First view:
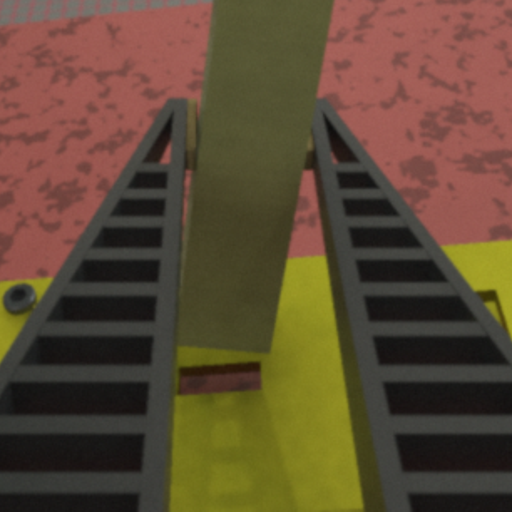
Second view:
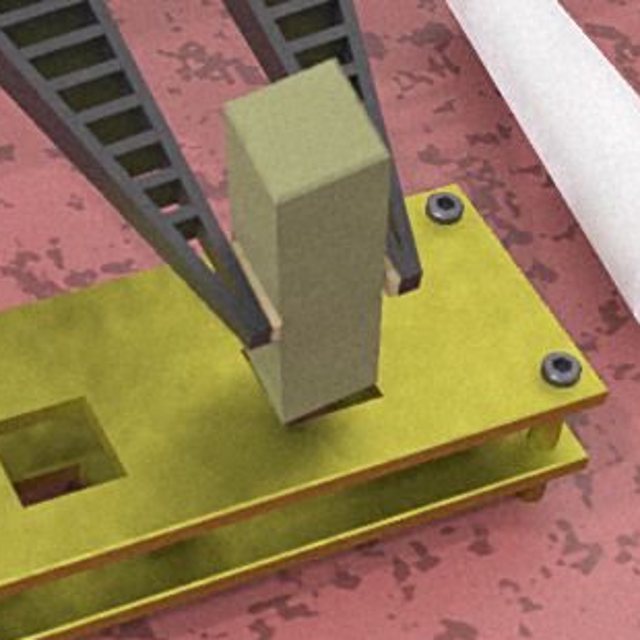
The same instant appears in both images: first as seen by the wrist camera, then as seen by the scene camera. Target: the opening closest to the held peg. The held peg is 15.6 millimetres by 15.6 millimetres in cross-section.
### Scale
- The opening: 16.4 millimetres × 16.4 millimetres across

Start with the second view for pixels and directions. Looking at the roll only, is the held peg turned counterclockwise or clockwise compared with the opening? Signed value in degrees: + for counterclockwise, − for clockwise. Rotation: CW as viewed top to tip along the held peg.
0
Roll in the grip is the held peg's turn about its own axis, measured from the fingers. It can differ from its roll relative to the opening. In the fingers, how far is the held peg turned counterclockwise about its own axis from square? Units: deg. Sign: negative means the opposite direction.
1
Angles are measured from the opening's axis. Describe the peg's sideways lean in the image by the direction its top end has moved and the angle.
Left, 4°
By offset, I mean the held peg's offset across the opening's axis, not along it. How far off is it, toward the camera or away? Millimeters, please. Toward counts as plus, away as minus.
+2.8 mm
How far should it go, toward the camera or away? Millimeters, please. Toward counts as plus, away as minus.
-2.8 mm
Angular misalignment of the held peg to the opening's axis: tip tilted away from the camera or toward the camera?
Away
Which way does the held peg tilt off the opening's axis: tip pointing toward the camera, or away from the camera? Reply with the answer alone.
Away
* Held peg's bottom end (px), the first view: [221, 320]
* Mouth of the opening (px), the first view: [212, 350]
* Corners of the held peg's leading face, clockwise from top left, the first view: [180, 290], [260, 297], [265, 353], [177, 345]
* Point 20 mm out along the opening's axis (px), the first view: [197, 274]
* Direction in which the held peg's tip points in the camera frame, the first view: [-0.12, 0.91, 0.39]
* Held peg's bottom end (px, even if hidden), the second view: [307, 361]
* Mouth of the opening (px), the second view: [311, 372]
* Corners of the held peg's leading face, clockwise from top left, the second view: [244, 340], [330, 303], [371, 382], [284, 420]
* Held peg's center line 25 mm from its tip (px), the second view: [307, 289]
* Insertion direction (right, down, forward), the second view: [-0.07, 0.70, 0.71]
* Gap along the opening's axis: 5.6 mm
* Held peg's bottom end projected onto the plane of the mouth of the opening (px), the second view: [303, 385]
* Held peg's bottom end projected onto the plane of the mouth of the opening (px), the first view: [224, 340]
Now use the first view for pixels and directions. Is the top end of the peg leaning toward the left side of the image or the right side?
Right side
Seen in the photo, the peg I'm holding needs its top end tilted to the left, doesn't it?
Yes
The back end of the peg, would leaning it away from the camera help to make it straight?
No
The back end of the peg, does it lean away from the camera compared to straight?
Yes
